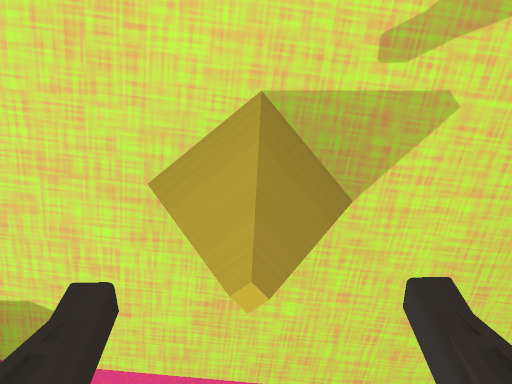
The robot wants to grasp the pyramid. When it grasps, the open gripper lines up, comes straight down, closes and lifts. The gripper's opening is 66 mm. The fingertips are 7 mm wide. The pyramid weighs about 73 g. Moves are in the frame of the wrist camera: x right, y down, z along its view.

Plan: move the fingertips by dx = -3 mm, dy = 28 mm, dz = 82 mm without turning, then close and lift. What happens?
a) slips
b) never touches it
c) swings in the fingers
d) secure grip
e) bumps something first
b

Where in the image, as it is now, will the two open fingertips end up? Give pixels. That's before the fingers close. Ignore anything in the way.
[170, 321] and [332, 318]

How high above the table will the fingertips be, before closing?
17 mm
